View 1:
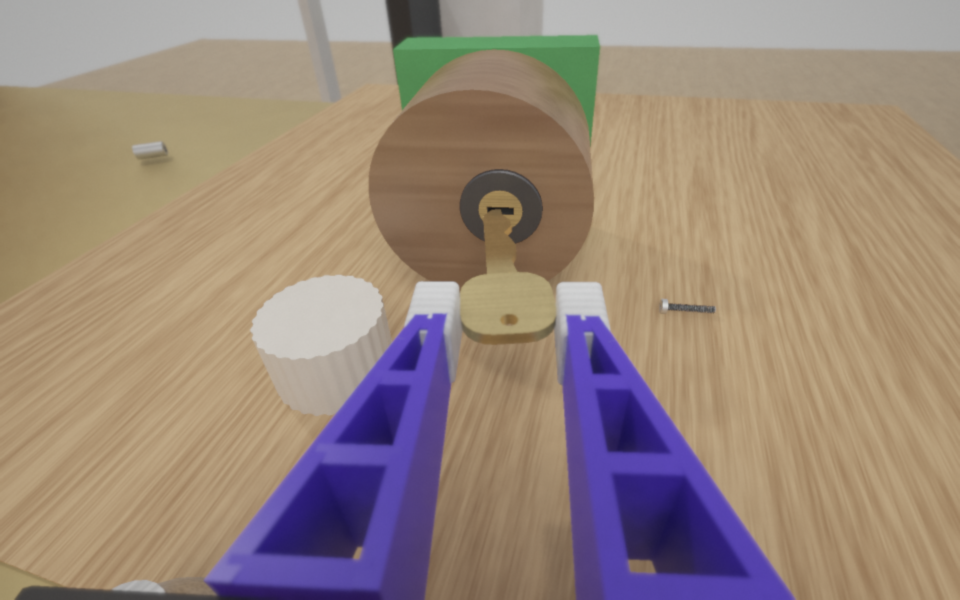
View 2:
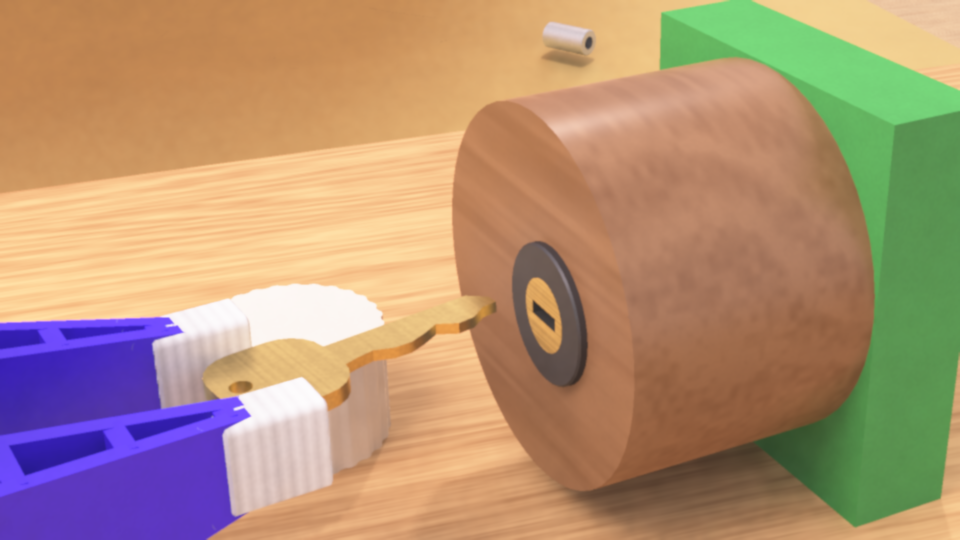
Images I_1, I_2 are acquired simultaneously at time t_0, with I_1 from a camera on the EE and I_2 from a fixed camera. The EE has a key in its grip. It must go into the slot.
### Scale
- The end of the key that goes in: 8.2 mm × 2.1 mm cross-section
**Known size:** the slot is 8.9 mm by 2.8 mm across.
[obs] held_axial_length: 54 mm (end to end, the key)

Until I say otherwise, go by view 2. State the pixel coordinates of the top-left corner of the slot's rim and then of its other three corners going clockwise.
[532, 298], [555, 319], [555, 332], [532, 312]
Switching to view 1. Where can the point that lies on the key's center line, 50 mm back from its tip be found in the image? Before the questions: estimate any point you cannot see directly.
[509, 325]
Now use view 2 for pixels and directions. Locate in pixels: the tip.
[492, 304]
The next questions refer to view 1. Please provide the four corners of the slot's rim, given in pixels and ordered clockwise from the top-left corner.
[486, 206], [514, 207], [514, 215], [486, 214]
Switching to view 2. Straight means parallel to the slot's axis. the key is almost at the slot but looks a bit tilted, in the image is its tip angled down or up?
its tip is angled up.
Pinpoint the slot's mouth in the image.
[543, 315]
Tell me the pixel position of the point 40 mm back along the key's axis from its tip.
[295, 375]
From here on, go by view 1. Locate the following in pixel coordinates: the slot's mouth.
[500, 210]
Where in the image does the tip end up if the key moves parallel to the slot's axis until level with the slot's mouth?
[500, 196]
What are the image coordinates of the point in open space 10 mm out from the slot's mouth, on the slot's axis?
[496, 226]
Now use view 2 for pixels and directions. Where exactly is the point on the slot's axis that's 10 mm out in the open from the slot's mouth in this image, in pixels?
[494, 328]
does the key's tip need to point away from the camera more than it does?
no
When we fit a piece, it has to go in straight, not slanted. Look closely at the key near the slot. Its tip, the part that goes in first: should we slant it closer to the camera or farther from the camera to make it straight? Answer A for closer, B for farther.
A
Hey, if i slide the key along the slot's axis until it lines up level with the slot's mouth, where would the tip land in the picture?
[543, 291]
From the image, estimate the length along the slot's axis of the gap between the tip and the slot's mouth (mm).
10.4 mm
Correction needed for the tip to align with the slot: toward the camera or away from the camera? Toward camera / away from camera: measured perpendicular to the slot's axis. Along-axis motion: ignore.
away
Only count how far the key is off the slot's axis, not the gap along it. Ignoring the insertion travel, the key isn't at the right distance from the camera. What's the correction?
Move it farther from the camera.
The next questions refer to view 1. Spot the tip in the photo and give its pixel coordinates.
[496, 212]
